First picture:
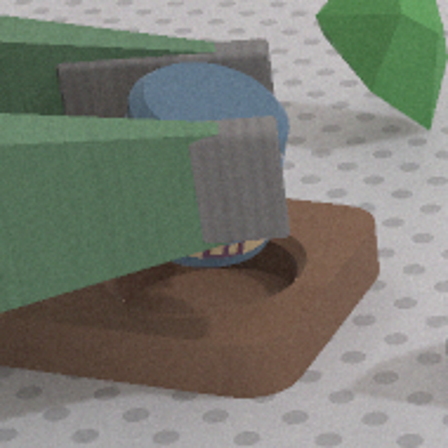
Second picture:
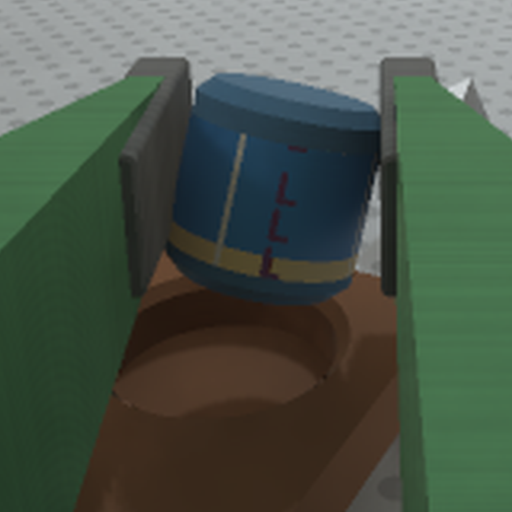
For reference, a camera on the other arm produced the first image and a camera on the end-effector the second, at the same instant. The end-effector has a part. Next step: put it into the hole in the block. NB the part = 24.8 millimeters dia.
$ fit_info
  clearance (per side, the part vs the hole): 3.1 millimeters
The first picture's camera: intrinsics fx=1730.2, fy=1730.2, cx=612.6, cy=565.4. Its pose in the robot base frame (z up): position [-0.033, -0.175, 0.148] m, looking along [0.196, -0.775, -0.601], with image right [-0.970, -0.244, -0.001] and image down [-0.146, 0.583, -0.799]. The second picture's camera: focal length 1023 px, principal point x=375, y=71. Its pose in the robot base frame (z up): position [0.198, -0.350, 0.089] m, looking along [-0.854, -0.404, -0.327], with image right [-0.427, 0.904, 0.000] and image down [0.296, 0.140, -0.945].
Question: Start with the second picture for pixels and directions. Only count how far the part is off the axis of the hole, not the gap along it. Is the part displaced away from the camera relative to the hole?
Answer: No
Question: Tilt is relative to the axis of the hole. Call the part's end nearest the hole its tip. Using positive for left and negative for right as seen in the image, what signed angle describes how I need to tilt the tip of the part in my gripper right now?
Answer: -15°
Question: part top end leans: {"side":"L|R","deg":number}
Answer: {"side":"R","deg":15}
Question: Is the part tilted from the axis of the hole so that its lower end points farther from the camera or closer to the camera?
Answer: Closer
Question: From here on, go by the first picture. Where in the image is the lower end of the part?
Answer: x=193, y=227
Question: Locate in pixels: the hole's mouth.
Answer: x=205, y=265
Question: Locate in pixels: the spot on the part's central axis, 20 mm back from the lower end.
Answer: x=208, y=127
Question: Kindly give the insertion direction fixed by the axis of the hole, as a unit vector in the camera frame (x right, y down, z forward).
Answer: [0.00, 0.80, 0.60]
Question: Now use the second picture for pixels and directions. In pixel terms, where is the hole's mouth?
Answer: x=221, y=335
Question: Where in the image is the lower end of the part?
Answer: x=255, y=275
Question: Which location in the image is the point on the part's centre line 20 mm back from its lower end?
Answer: x=287, y=128
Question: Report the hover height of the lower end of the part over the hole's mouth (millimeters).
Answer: 9.5 mm
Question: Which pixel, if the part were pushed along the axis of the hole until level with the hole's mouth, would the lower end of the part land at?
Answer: x=257, y=338
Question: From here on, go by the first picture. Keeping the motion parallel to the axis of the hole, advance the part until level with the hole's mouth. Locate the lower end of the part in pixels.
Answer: x=202, y=278
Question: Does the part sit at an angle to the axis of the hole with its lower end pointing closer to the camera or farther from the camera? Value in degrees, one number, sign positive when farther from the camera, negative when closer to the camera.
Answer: 14
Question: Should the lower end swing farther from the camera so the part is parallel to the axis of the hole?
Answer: No
